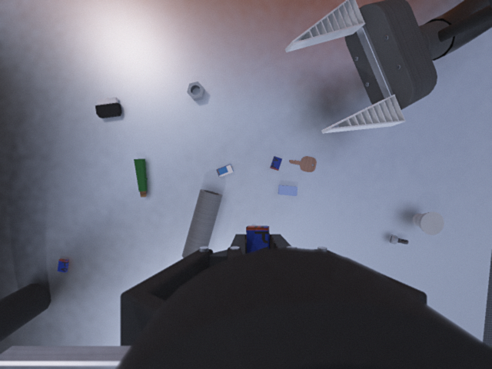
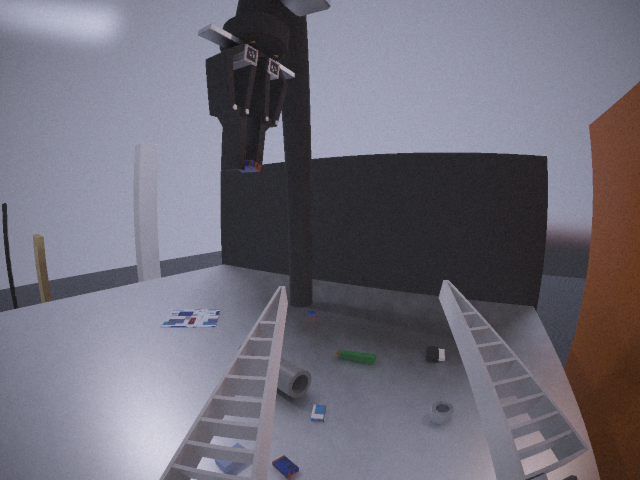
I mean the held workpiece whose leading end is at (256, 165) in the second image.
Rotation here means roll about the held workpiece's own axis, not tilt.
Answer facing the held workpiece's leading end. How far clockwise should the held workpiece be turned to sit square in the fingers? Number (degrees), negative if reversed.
-14

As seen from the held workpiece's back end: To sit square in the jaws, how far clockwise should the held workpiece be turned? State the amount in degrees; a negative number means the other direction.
+14

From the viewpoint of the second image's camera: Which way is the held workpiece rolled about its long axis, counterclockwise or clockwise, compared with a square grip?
clockwise

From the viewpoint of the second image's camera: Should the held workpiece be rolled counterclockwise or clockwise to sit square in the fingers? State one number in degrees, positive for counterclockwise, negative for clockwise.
+14
